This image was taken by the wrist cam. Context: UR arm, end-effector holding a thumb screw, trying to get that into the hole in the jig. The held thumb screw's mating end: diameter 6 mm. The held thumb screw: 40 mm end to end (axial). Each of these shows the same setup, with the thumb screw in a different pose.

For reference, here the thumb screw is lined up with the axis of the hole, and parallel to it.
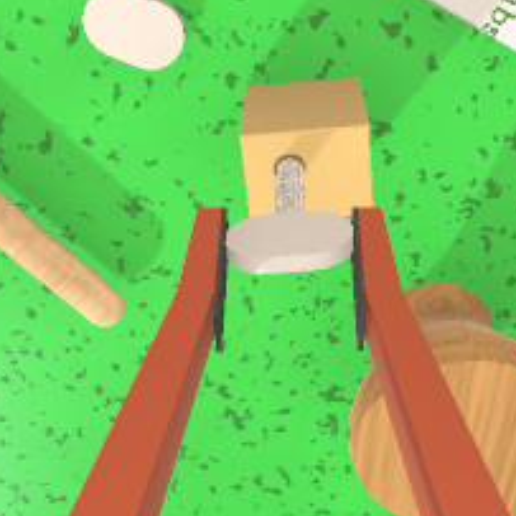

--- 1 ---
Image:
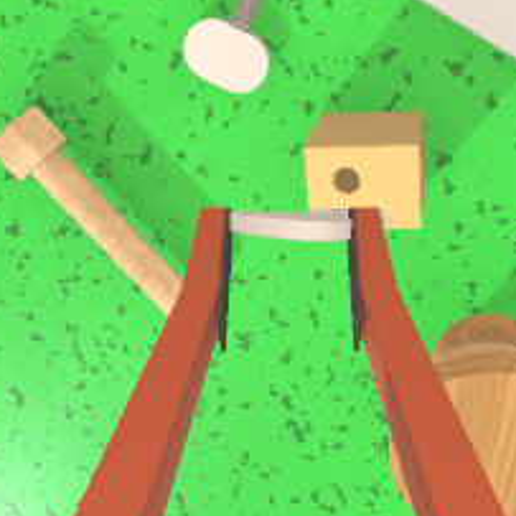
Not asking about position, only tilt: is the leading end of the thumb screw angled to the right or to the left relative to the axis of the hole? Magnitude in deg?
right, 31°

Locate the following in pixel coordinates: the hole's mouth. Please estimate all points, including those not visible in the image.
[346, 181]

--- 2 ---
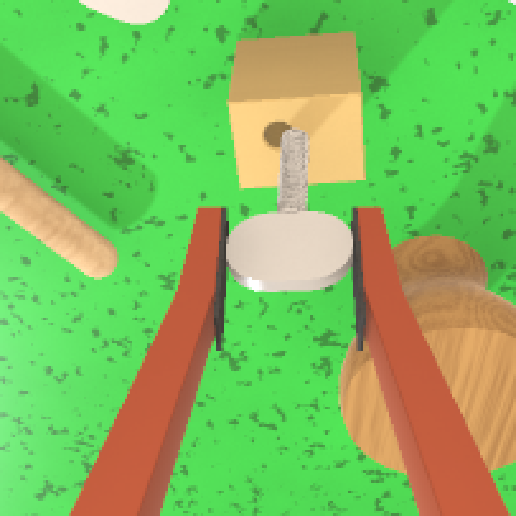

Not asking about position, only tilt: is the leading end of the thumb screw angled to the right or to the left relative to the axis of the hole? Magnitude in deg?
right, 1°

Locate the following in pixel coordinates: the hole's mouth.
[279, 136]

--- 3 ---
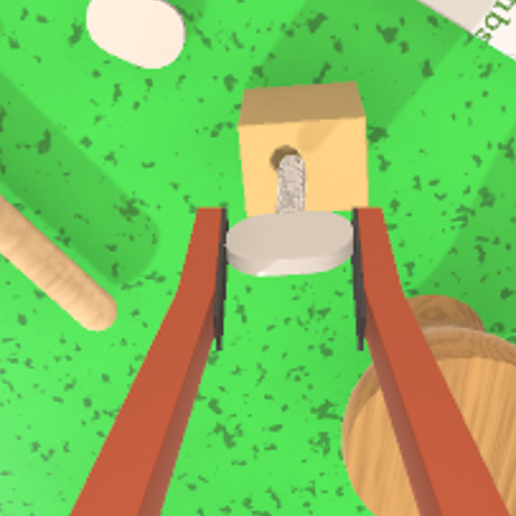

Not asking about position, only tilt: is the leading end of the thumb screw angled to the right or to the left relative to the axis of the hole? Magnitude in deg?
right, 1°

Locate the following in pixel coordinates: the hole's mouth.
[286, 161]

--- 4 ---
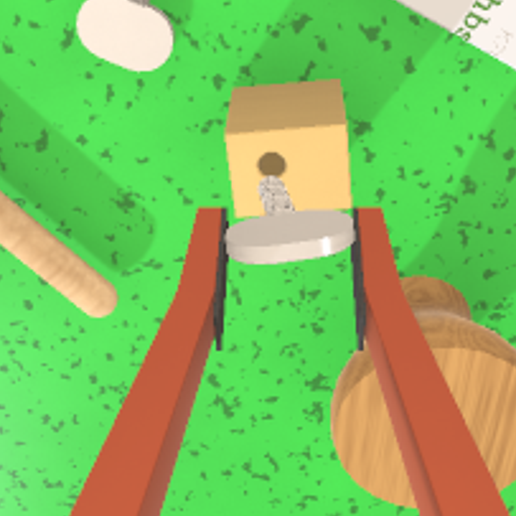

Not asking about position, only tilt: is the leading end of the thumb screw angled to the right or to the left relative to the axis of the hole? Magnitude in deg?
left, 7°

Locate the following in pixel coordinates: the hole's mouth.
[272, 165]

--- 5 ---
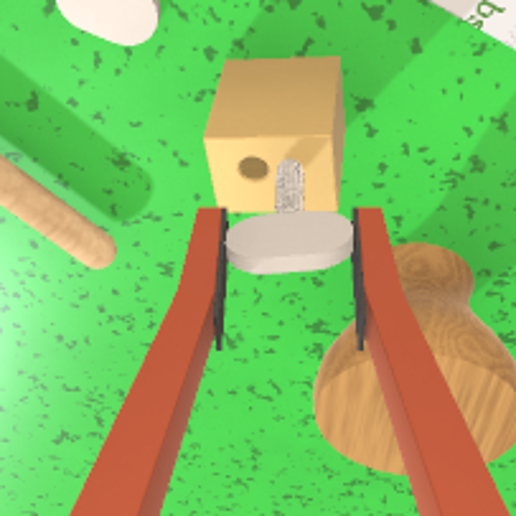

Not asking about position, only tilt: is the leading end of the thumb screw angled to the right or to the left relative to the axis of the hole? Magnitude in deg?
left, 3°

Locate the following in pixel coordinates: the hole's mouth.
[253, 169]

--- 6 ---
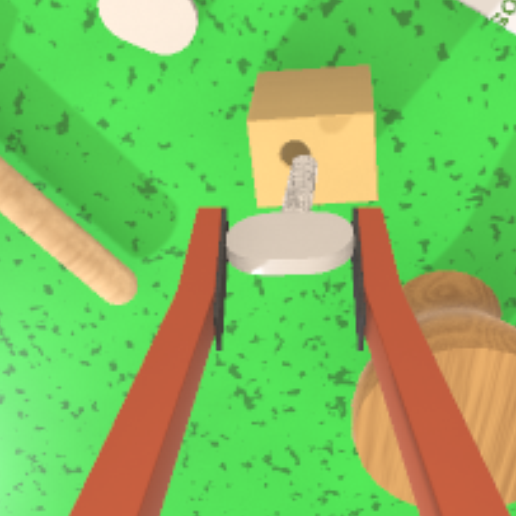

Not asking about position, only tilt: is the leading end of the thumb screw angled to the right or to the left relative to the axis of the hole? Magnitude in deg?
right, 3°

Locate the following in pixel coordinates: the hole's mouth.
[295, 154]

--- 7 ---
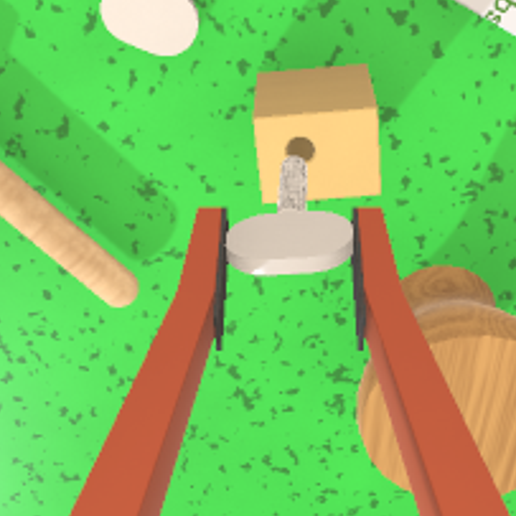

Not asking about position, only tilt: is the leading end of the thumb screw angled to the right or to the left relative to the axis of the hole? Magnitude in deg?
right, 2°

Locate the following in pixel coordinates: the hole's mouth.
[300, 150]
